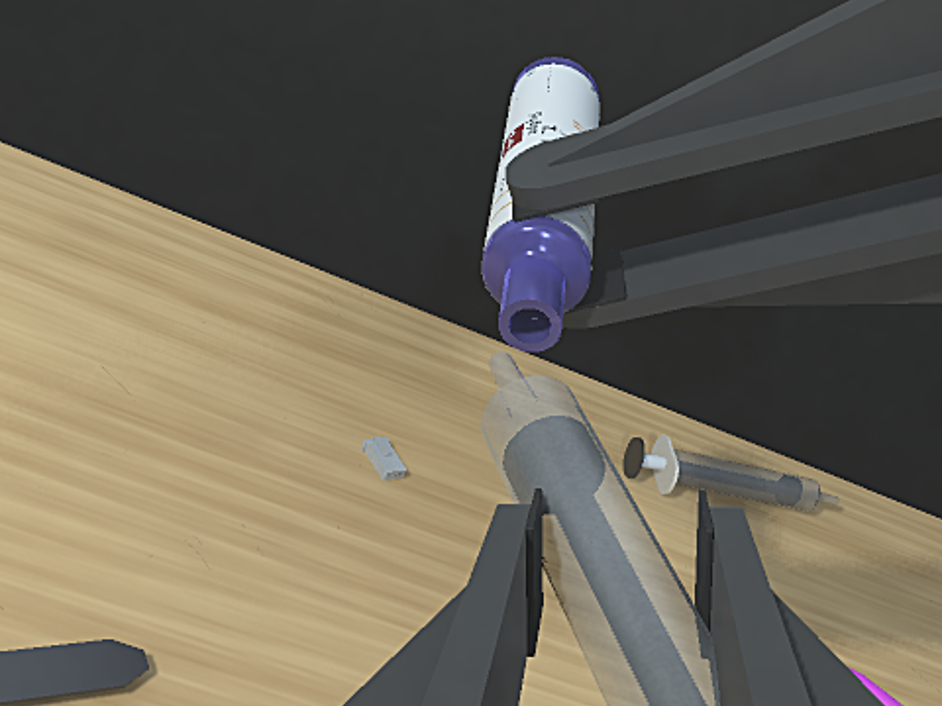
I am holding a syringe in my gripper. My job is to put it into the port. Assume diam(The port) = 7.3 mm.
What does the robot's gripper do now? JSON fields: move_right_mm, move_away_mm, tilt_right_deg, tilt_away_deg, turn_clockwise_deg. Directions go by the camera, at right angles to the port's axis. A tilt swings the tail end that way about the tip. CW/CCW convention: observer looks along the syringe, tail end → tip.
{"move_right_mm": 4.2, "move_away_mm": 0.9, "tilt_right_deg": -21, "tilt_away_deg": 4, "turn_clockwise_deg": 0}

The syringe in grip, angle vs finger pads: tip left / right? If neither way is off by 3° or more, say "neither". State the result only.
left
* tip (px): (500, 361)
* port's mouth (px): (530, 326)
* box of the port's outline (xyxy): [508, 308, 551, 343]
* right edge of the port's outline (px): (551, 329)
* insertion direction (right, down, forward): [0.01, -0.69, 0.73]
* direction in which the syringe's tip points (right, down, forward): [-0.35, -0.64, 0.68]
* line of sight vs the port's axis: 35°
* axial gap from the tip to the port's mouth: 12.4 mm
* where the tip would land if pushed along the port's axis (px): (506, 318)
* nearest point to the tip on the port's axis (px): (525, 369)
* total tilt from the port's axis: 21°
